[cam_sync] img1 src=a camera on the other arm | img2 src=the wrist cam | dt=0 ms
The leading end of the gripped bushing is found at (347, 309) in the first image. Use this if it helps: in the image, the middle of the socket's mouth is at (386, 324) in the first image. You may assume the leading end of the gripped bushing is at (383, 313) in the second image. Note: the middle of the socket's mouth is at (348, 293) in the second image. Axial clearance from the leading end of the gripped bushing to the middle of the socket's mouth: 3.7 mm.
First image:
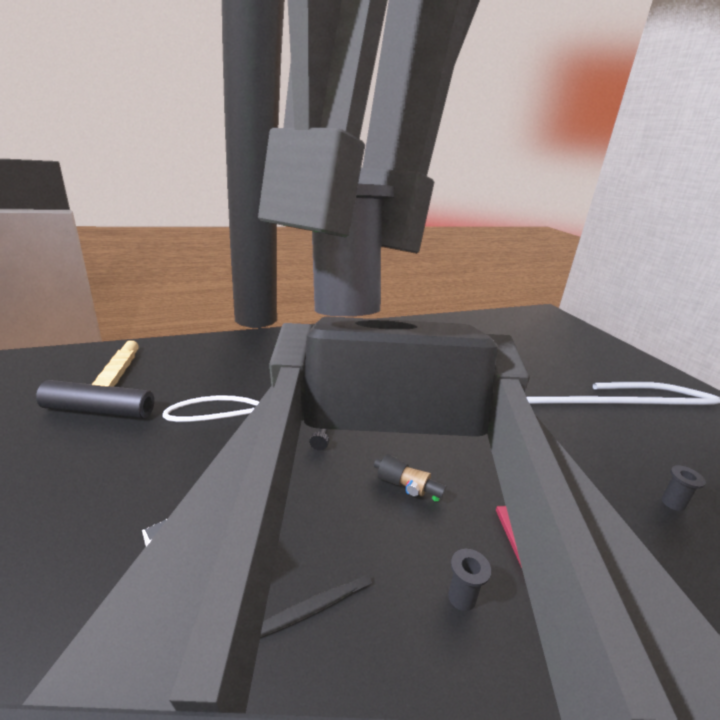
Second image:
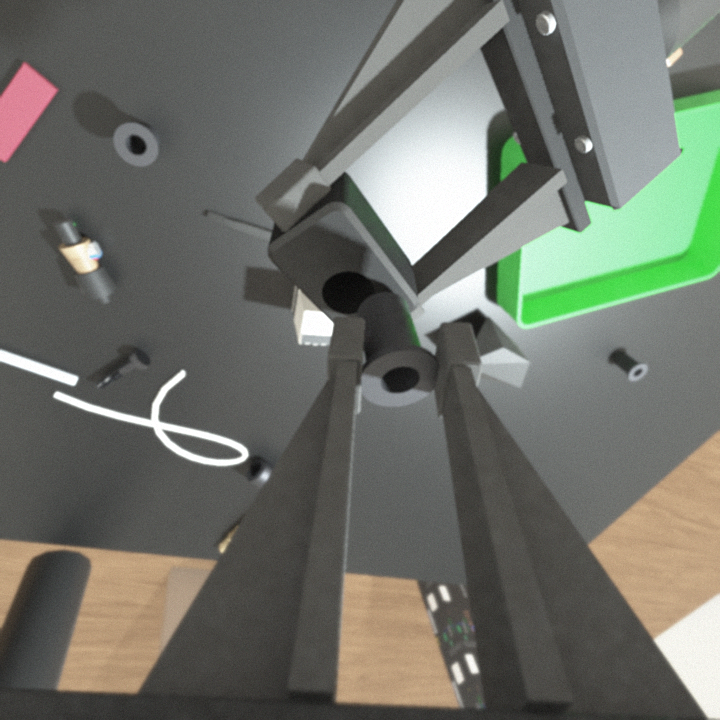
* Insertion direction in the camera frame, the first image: [-0.06, 0.98, 0.20]
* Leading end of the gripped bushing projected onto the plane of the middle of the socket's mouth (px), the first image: (346, 325)
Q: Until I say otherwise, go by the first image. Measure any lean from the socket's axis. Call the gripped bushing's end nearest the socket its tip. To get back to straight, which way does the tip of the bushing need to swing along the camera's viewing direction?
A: Toward the camera
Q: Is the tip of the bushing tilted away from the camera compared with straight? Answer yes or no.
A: yes
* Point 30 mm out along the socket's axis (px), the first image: (394, 193)
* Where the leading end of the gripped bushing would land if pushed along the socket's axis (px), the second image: (382, 305)
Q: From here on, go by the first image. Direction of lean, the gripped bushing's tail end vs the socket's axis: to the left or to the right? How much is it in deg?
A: 3° left
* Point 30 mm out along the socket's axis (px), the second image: (348, 370)
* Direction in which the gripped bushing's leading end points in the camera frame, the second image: [-0.14, -0.69, 0.71]
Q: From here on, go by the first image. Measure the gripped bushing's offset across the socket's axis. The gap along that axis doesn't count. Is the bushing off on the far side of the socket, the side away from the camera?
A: No
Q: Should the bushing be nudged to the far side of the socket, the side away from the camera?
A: Yes
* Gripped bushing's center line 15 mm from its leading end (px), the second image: (392, 349)
